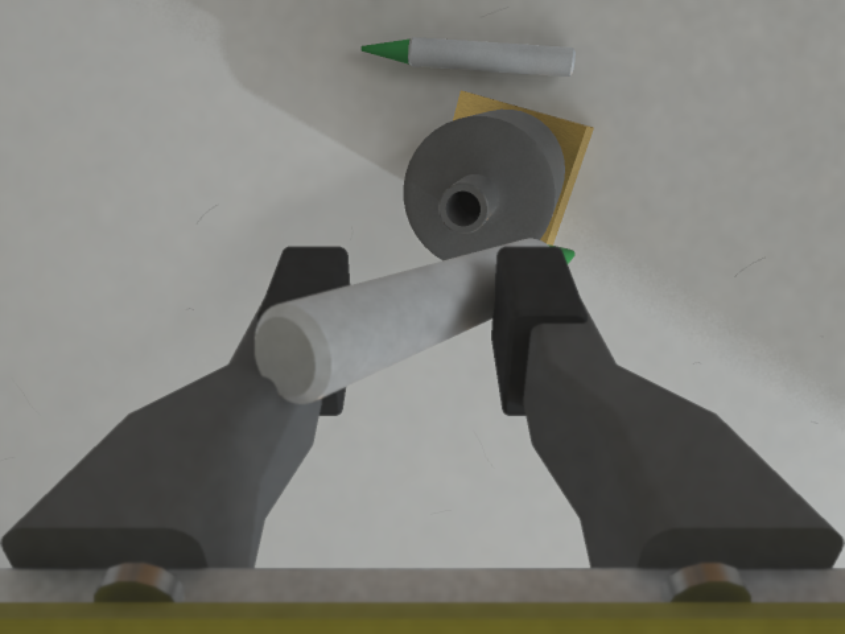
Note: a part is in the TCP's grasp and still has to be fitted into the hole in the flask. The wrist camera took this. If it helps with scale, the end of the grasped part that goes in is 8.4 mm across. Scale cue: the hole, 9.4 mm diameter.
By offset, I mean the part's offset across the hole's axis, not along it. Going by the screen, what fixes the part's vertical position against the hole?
Bring it lower
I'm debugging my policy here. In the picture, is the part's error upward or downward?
Upward
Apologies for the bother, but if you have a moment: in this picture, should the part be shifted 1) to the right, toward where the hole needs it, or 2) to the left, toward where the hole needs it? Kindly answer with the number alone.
2
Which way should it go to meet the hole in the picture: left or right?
Left
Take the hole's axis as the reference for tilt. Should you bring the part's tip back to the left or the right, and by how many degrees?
The left, 18.1°
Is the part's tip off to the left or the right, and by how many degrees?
The right, 18.1°
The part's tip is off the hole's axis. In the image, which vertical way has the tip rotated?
Down
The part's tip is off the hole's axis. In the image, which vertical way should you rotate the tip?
Up
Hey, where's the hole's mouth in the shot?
(463, 208)
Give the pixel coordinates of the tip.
(570, 253)
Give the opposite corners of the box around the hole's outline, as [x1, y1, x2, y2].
[446, 191, 480, 226]
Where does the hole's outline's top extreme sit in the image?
(463, 191)
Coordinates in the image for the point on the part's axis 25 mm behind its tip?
(513, 274)
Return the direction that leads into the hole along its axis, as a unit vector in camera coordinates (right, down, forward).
[0.25, -0.32, 0.91]
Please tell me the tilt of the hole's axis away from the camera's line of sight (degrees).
14.8
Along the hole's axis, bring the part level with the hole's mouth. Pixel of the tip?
(578, 208)
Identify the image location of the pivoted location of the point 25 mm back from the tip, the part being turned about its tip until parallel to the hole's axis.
(563, 293)
